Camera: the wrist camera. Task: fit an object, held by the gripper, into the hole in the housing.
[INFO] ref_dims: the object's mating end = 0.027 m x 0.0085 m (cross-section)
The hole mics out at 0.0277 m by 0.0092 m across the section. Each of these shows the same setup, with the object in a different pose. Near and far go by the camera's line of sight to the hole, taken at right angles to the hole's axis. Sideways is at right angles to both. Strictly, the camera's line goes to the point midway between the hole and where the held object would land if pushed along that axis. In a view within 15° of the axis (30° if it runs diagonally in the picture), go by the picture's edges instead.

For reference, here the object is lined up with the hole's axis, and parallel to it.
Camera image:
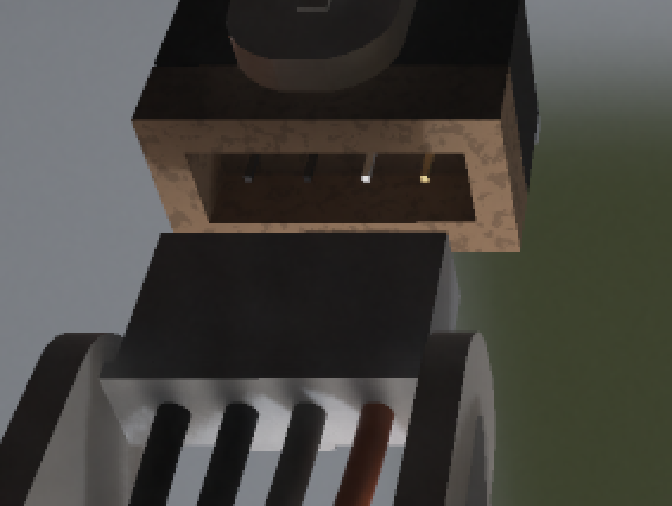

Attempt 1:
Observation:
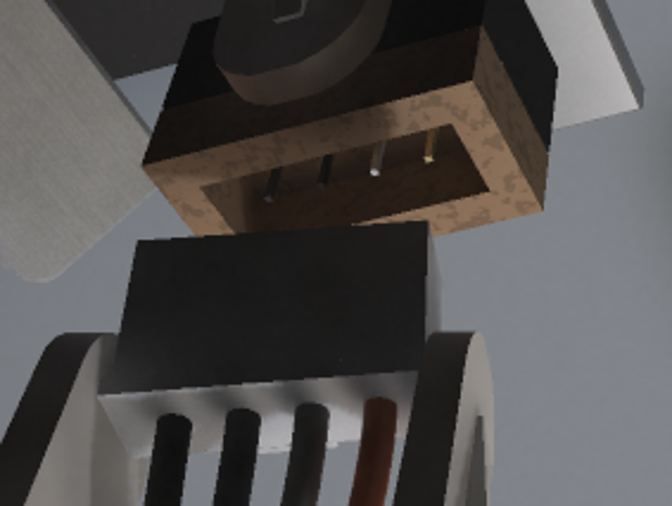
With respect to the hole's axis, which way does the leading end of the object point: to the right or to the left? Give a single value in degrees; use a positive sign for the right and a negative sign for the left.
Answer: -6
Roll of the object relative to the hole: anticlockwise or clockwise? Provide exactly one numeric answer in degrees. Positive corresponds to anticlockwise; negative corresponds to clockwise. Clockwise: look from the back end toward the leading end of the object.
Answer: -17
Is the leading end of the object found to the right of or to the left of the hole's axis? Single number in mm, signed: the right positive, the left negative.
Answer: -3.1

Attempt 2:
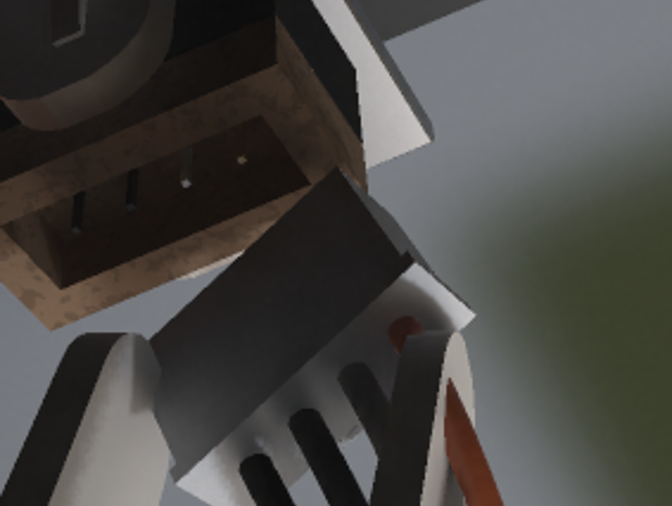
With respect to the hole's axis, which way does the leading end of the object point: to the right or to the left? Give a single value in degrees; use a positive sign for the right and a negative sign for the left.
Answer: -16
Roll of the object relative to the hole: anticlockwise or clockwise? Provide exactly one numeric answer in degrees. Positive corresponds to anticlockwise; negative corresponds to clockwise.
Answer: 11
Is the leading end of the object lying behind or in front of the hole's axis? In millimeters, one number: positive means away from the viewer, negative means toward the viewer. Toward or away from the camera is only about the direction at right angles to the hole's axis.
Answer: 2.7
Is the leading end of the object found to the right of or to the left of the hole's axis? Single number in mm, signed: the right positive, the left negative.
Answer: 9.6

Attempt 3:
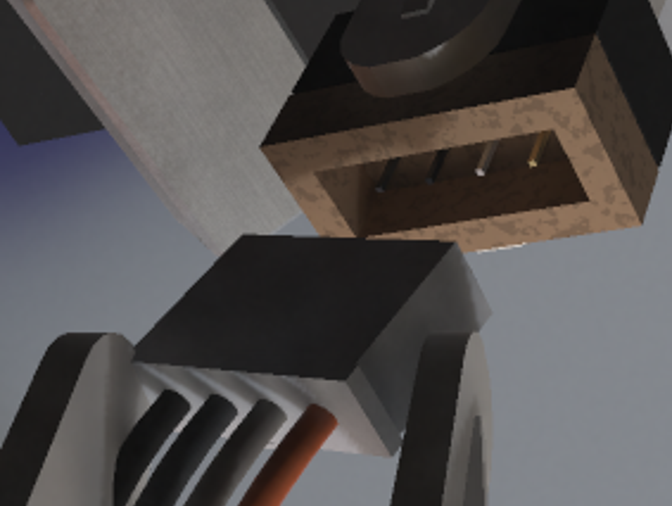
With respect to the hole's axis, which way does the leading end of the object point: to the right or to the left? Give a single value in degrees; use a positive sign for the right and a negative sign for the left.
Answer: 13
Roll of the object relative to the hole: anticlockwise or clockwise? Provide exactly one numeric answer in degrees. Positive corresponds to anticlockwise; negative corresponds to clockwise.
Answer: -1
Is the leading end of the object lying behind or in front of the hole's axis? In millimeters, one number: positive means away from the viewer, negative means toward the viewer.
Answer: 2.2
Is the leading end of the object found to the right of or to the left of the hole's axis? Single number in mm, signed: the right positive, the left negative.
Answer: -4.0

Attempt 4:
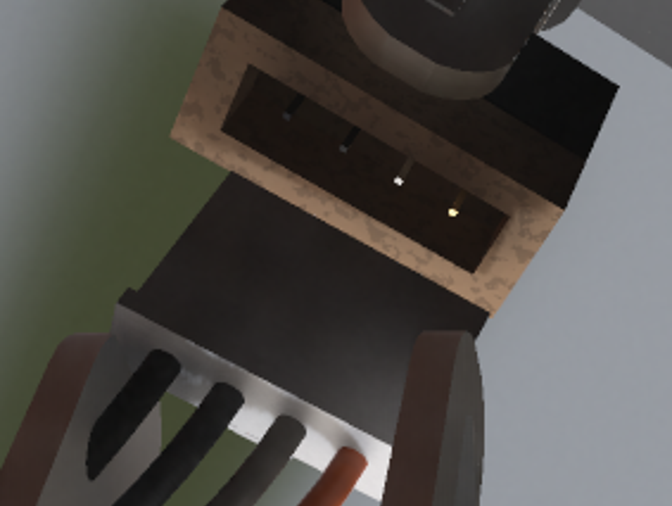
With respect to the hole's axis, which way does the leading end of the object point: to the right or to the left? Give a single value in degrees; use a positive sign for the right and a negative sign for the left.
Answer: 2
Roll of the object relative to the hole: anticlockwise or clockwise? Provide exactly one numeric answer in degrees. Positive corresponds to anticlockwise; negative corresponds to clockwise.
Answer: 4
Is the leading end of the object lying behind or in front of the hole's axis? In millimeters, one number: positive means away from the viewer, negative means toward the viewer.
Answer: 4.8
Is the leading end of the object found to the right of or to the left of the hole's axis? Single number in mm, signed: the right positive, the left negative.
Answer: 3.5

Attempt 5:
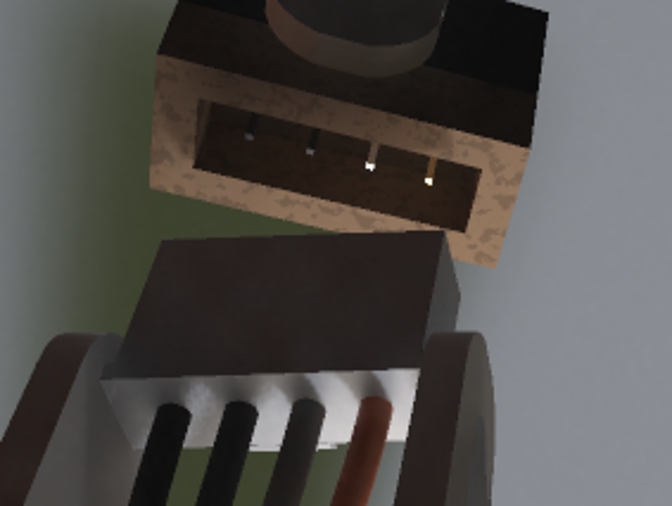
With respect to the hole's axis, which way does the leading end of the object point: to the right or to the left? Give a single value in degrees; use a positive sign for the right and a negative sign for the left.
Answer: 1
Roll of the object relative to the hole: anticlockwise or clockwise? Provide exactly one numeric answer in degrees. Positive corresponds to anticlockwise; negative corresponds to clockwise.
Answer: 21
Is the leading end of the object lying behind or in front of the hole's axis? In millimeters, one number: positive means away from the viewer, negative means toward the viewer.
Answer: 2.3
